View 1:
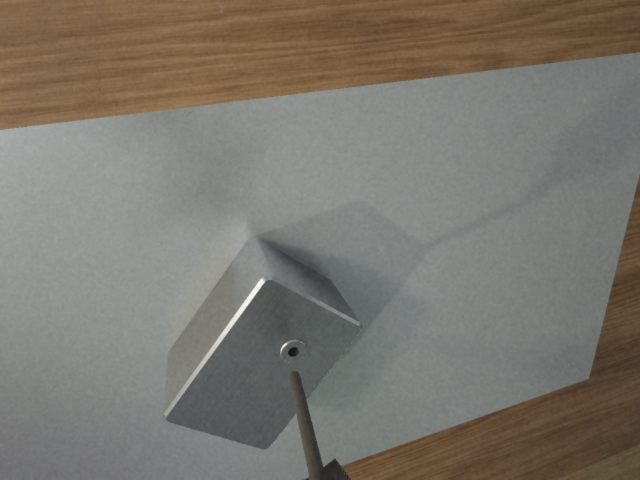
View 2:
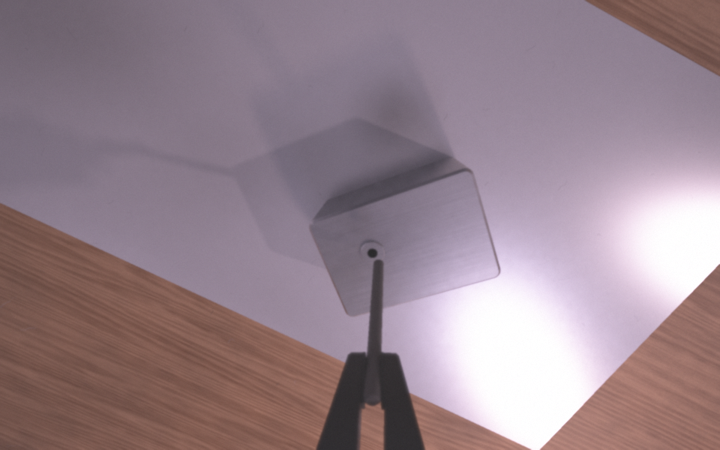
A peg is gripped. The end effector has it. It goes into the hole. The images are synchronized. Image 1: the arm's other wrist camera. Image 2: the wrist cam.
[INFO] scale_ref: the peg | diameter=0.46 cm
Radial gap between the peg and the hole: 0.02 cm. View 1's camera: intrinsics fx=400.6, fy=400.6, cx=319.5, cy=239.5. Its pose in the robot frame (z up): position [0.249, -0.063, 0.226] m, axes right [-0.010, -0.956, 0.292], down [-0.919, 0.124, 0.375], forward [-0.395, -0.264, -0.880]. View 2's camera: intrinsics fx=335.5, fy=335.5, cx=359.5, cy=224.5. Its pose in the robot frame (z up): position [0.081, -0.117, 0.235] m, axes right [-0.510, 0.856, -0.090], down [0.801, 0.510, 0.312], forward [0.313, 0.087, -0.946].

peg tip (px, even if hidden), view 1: [294, 375]
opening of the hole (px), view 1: [293, 351]
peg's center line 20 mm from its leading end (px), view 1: [301, 407]
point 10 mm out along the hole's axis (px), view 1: [299, 367]
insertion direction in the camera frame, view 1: [-0.29, -0.38, 0.88]
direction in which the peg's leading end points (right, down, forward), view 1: [-0.19, -0.26, 0.95]
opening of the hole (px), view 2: [372, 253]
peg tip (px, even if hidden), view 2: [378, 263]
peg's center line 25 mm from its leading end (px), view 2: [376, 301]
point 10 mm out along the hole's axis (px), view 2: [371, 262]
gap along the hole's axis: 11.5 mm
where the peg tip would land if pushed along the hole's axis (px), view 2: [379, 252]
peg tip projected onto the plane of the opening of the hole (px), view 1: [287, 357]
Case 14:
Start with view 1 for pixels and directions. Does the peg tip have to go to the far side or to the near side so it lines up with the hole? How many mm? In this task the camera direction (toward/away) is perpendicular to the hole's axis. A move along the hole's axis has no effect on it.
1.4 mm to the near side
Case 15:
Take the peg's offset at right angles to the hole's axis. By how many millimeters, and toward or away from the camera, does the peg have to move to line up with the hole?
1.4 mm toward the camera.
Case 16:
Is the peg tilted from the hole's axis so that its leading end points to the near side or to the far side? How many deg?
9 deg to the far side
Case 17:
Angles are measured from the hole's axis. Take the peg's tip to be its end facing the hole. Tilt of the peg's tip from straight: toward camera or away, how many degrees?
Away, 9°
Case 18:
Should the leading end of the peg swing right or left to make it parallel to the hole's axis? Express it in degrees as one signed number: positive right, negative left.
-4
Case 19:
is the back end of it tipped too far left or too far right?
left
